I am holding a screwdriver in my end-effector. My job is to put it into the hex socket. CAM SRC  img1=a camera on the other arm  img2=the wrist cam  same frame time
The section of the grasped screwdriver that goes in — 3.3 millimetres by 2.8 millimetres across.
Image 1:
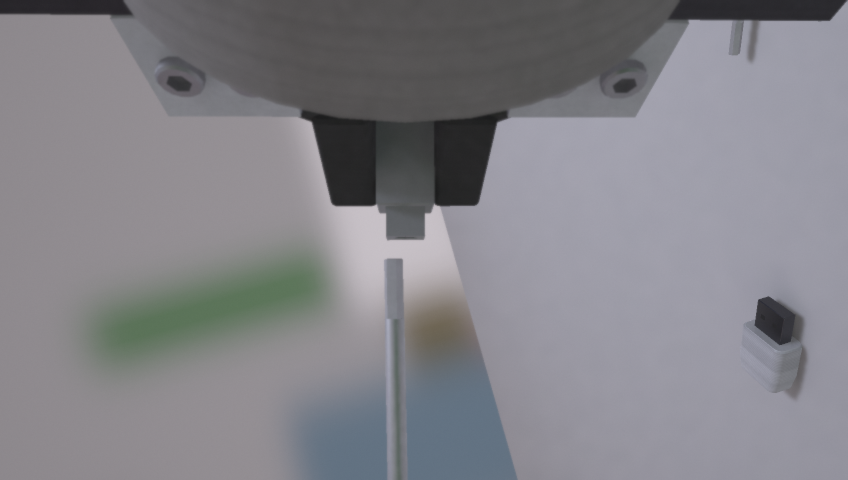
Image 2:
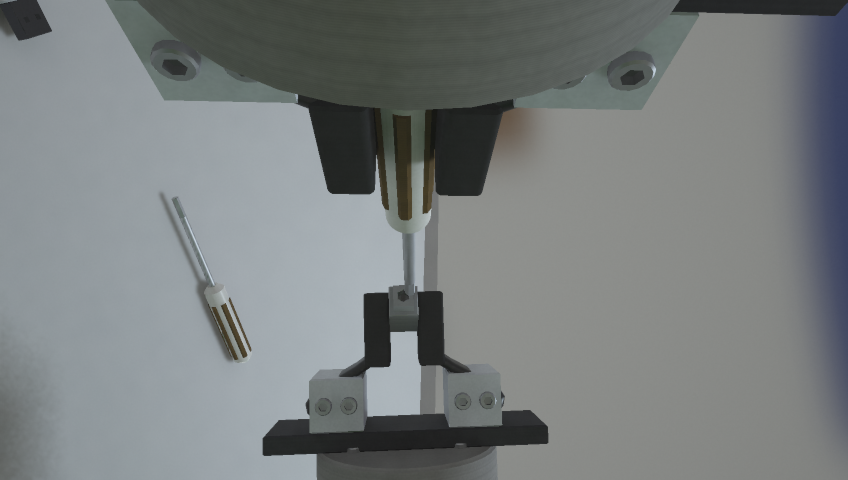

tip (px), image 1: (393, 258)
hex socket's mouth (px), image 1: (405, 238)
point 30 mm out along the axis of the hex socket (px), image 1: (406, 420)
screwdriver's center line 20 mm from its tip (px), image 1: (395, 379)
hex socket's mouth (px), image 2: (403, 295)
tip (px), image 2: (410, 291)
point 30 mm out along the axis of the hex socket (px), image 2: (403, 258)
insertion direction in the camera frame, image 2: [-0.03, 0.42, 0.91]
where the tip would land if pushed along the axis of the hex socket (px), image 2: (409, 295)
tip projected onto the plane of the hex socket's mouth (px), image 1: (393, 238)

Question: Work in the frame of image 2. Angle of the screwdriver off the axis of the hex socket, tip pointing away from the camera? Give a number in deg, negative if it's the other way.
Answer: -0.1

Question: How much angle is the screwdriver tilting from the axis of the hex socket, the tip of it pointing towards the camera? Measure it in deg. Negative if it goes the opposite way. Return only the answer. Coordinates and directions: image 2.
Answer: +0.1

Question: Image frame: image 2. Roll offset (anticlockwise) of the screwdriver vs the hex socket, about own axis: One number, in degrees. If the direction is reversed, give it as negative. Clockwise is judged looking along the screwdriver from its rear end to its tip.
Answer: -16.0

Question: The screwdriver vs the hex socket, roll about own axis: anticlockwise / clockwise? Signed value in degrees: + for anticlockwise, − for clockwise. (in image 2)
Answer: -16.0

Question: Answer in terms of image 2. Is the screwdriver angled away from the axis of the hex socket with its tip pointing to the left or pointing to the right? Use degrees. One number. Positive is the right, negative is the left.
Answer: +1.0

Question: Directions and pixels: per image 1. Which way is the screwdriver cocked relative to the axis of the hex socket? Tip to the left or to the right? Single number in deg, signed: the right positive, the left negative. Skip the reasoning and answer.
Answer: -1.0
